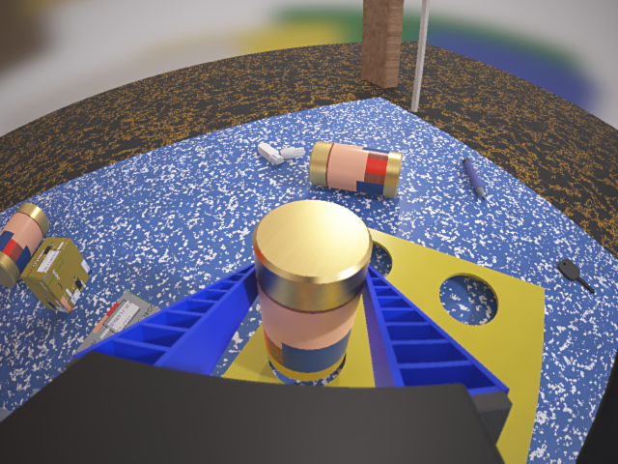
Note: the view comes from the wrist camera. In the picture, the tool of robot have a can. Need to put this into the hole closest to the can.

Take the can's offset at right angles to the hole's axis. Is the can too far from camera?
No
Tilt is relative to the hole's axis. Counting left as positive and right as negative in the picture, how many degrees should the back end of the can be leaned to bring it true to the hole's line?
4°
